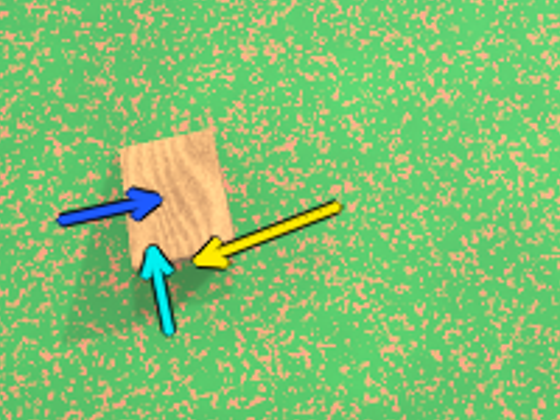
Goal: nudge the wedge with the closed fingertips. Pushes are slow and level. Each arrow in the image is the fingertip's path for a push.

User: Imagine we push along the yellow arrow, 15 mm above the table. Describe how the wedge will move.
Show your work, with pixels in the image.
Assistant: The push goes from (336, 207) to (199, 260).
In the image, it goes mostly left.
The center of mass is at (179, 213).
The push's line passes below the center of mass.
Pushing left, below the center of mass, turns it clockwise.
Answer: It slides, and turns clockwise by about 35° (seen from above).
